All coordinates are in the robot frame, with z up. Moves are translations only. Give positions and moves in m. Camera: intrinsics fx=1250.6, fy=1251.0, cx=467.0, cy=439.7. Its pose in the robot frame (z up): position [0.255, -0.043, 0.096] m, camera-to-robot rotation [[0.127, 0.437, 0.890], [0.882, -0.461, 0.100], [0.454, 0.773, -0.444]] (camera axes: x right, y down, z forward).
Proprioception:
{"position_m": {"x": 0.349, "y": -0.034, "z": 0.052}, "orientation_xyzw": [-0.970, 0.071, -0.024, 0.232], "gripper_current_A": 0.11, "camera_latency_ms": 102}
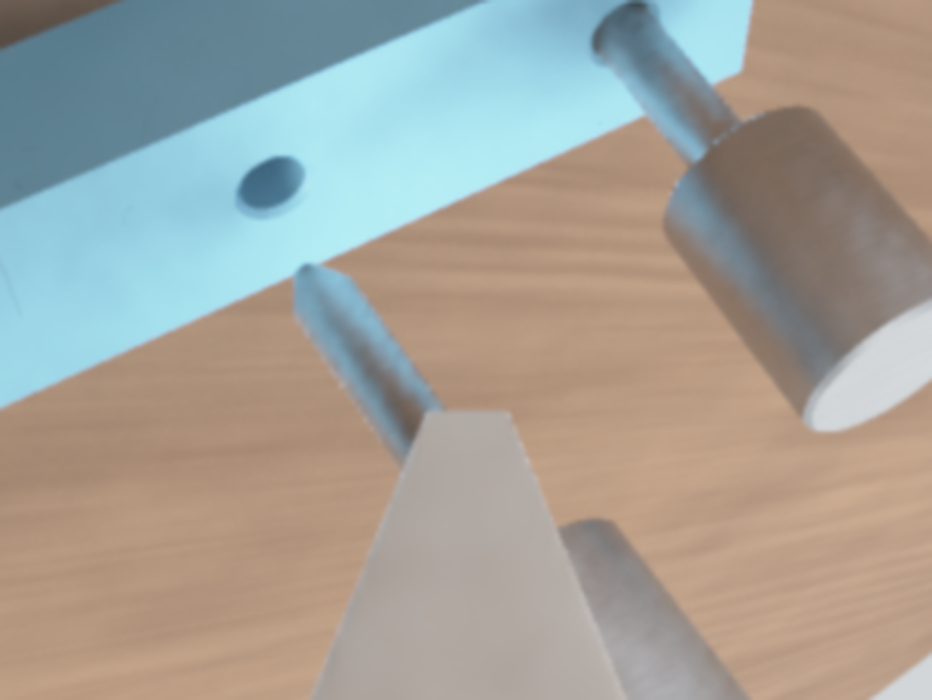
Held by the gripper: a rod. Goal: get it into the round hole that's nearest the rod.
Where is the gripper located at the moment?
{"x": 0.349, "y": -0.034, "z": 0.052}
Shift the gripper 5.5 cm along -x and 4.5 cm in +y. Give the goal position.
{"x": 0.294, "y": 0.011, "z": 0.052}
